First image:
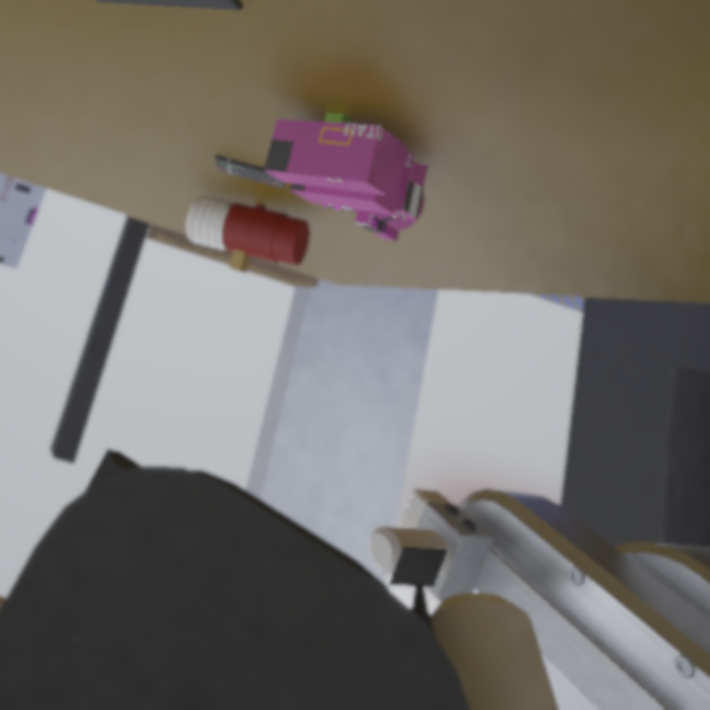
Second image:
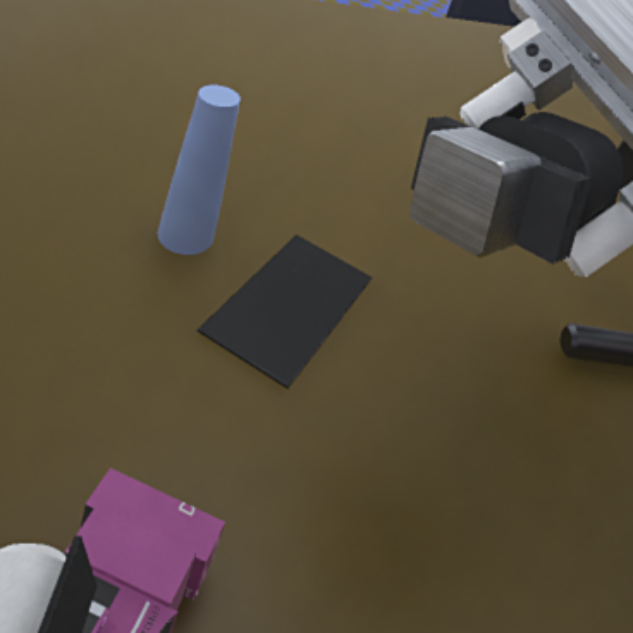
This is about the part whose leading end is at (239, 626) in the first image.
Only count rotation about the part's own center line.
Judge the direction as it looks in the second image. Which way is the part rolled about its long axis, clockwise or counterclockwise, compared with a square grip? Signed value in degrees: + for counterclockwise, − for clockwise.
29
